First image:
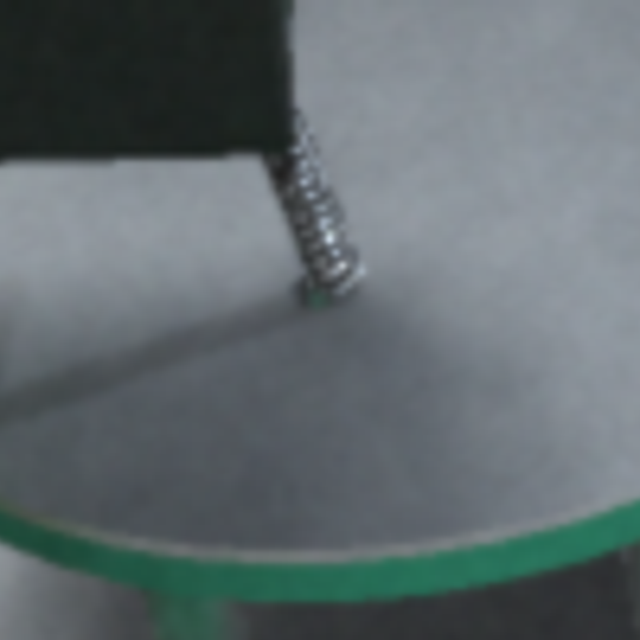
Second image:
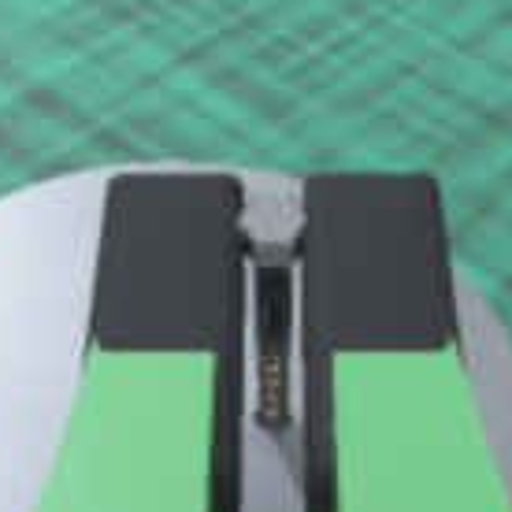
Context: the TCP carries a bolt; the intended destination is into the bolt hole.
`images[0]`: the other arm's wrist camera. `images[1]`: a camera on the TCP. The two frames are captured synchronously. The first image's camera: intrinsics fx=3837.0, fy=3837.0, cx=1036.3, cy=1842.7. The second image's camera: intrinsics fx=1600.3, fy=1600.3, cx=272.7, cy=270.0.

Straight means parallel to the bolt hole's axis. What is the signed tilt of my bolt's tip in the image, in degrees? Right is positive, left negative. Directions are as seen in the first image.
10°
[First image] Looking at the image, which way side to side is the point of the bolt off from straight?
Right
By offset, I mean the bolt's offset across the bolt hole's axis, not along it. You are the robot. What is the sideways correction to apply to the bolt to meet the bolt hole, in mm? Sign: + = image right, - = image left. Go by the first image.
-0.9 mm
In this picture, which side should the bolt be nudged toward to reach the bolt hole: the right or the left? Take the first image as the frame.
It should be nudged toward the left.
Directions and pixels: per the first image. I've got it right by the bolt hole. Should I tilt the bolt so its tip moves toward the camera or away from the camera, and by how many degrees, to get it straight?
Tip away from the camera, 7°
